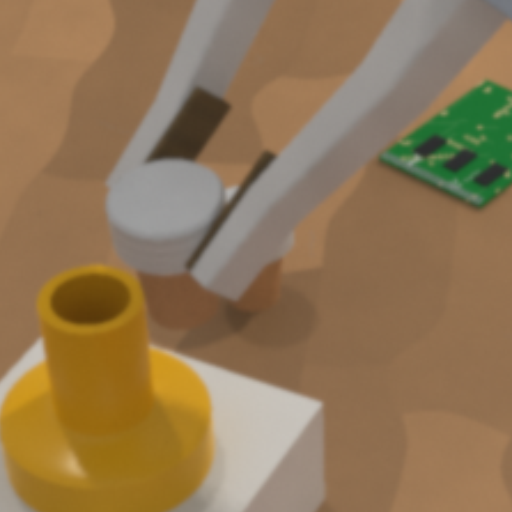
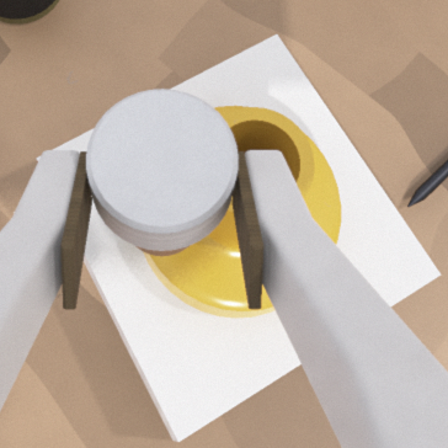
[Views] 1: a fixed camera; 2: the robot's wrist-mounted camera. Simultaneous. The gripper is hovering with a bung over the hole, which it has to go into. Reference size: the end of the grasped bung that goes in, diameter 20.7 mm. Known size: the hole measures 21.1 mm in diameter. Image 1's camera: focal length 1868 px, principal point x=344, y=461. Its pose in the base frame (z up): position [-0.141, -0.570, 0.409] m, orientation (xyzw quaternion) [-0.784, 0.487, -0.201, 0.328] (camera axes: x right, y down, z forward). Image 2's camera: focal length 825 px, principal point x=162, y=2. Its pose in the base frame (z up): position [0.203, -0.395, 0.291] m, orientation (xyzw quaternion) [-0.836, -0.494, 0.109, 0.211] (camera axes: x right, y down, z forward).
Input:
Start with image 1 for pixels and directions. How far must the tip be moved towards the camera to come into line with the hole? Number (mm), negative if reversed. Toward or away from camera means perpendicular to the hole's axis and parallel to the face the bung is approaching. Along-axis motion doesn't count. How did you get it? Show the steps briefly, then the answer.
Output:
Image 1: tip at x=183, y=304, hole at x=90, y=298
Image 2: tip at x=162, y=215, hole at x=257, y=161
Let g be the gap along the axis, d the offset away from image 1's camera, and s the offset to the right in image 1
s ≈ 23.6 mm
In image 1 it looks -4.2 mm out along the axis: 0.77 g + 0.63 d - 0.02 s = -4.2
In image 2 it looks -14.4 mm across the axis (right is positive): 1.0 d = -14.4
Solving: g = 6.9 mm, d = -14.4 mm
So: -14.4
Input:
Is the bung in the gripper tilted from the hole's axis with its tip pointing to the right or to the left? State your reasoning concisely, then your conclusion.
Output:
Tip at x=183, y=304
30 mm back along its center line: x=168, y=215
If it were straight, that would be at x=175, y=210
The difference has a component of 7.9 px to the left
At about 4.13 px/mm, that's 7.9 / 4.13 = 1.9 mm
Its top leans asin(1.9 / 30) = 4° that way, so its tip points to the right
So: right
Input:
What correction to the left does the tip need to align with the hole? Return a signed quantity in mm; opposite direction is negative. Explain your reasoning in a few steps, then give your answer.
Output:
Tip at x=183, y=304, hole at x=90, y=298
Gap along the axis ≈ 6.9 mm
Pushed straight in, it lands at x=185, y=325
Its miss has a component of 91.4 px to the right
Scale that way ≈ 3.87 px/mm
Offset = 91.4 / 3.87 = 23.6 mm
So: 23.6
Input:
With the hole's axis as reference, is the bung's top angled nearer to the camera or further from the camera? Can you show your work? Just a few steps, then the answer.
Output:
If it were straight, the bung would be seen about 50° from end-on
It's seen about 47° from end-on
Its top leans 50 - 47 = 3° nearer to the camera, so its tip points further from the camera
So: nearer
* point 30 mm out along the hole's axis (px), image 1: x=78, y=206
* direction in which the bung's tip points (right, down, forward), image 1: [0.06, 0.66, 0.75]
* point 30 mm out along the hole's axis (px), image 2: x=275, y=120
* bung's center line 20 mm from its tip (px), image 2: x=162, y=185
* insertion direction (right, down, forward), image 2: [-0.03, 0.46, 0.89]
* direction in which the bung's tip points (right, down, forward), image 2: [0.00, 0.53, 0.85]
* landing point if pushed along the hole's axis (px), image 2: x=161, y=222
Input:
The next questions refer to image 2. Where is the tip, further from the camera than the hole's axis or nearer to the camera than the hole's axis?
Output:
nearer
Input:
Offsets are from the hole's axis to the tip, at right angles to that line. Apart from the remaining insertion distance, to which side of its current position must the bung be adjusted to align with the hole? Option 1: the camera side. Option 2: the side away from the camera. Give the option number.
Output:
2
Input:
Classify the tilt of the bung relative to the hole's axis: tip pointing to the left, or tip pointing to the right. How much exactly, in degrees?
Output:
3° right
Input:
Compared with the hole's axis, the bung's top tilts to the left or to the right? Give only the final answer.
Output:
left
